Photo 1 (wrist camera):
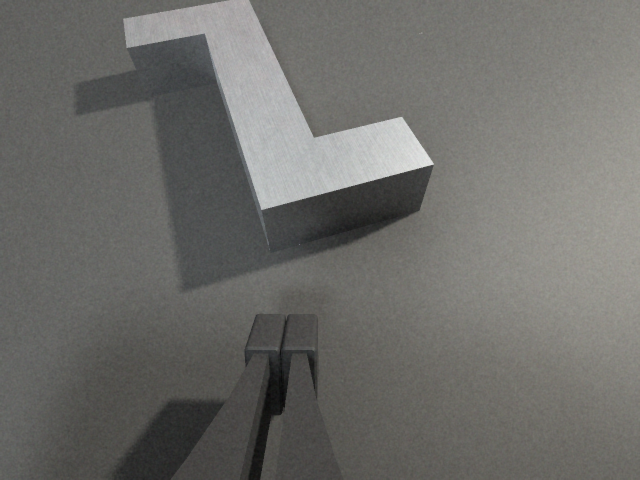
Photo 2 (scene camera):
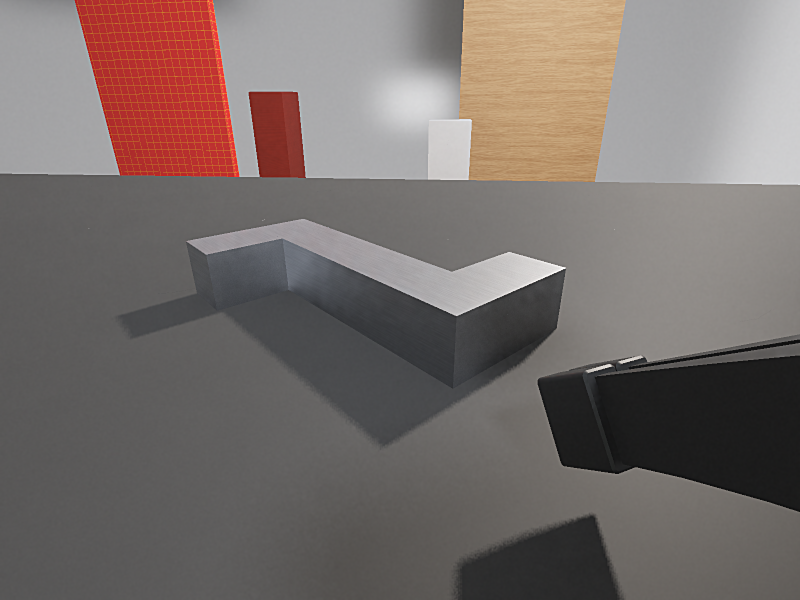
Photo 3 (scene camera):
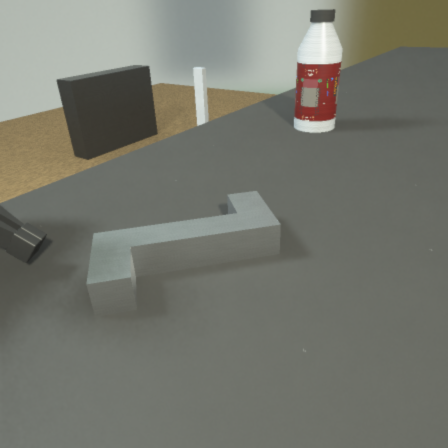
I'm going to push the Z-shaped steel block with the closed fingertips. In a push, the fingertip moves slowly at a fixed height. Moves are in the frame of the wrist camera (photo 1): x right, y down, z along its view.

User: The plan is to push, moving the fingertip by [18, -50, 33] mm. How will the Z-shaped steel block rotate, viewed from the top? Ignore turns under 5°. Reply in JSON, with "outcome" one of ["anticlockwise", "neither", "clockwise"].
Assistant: {"outcome": "anticlockwise"}

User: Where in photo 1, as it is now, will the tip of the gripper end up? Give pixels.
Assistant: [346, 175]

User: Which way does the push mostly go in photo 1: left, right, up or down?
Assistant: up

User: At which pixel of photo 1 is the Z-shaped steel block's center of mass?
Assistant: [257, 105]
